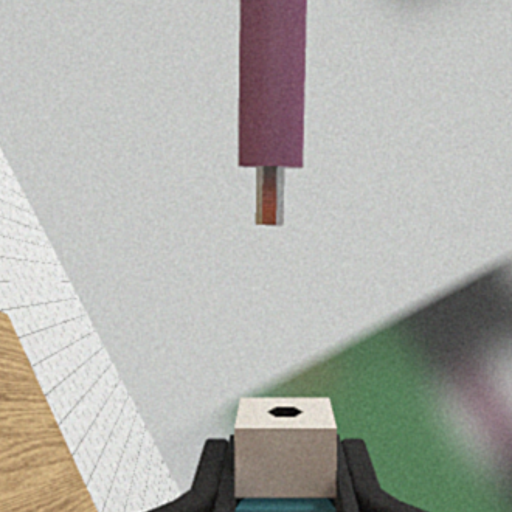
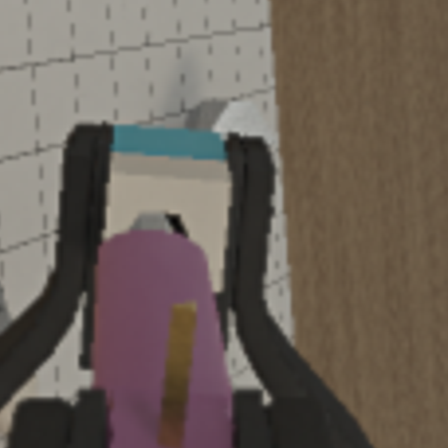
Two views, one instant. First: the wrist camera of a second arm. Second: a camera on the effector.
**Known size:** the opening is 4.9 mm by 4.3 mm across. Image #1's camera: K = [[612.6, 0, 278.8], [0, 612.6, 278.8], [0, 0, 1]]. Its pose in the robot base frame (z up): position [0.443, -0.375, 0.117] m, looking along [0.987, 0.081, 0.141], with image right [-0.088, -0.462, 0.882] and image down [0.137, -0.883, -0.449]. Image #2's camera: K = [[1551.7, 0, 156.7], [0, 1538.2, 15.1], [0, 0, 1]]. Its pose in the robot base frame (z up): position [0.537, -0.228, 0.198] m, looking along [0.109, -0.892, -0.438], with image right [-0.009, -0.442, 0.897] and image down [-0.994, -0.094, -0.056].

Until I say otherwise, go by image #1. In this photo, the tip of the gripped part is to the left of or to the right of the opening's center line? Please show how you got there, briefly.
Leading end at [269, 225], opening at [285, 411]
Gap along the axis ≈ 26.2 mm
Pushed straight in, it lands at [269, 394]
Its miss has a component of 15.3 px to the left
Scale that way ≈ 6.71 px/mm
Offset = 15.3 / 6.71 = 2.3 mm
Final answer: left
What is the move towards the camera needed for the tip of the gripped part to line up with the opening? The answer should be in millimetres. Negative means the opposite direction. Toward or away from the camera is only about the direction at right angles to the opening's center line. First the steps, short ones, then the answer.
Image #1: leading end at [269, 225], opening at [285, 411]
Image #2: leading end at [150, 230], opening at [165, 232]
Let g be the gap along the axis, d the offset away from image #1's camera, and s the offset to the right in image #1
s ≈ -2.3 mm
In image #1 it looks 27.4 mm out along the axis: 0.94 g + 0.33 d = 27.4
In image #2 it looks -0.3 mm out along the axis: 0.29 g - 0.95 d + 0.1 s = -0.3
Solving: g = 26.3 mm, d = 8.1 mm
Final answer: 8.1
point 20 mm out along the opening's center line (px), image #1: [285, 272]
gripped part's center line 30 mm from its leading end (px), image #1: [273, 17]
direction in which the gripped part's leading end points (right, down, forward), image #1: [-0.02, 0.99, 0.11]
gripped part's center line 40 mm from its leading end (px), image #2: [162, 390]
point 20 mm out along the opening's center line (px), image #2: [167, 291]
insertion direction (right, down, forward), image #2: [0.00, -0.15, 0.99]
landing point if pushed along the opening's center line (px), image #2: [150, 162]
